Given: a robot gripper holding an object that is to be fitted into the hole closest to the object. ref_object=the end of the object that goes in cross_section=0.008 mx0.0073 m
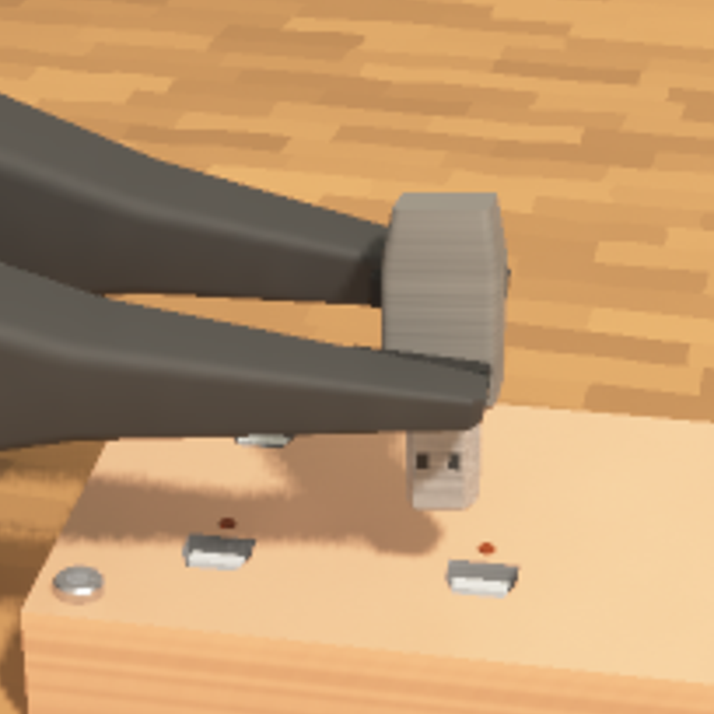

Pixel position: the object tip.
(441, 500)
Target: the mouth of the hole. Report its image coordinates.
(481, 578)
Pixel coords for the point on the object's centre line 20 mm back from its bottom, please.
(443, 323)
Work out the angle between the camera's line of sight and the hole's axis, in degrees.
59.0°
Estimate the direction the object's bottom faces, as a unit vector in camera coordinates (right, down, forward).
[0.03, 0.88, 0.48]
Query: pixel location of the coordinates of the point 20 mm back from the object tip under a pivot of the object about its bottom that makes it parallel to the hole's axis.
(453, 335)
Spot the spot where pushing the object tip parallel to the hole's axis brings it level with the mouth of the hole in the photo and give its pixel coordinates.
(436, 574)
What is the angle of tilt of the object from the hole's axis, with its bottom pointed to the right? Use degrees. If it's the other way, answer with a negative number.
3.3
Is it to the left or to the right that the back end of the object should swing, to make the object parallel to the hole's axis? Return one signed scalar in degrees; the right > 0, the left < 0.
3.3
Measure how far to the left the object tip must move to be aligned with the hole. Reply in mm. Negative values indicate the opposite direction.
-5.2
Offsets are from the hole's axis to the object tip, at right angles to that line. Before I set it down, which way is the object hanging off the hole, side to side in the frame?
Left
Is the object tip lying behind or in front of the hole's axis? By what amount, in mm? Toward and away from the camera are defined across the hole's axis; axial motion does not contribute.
behind, 0.3 mm
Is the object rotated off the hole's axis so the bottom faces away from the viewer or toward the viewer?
toward
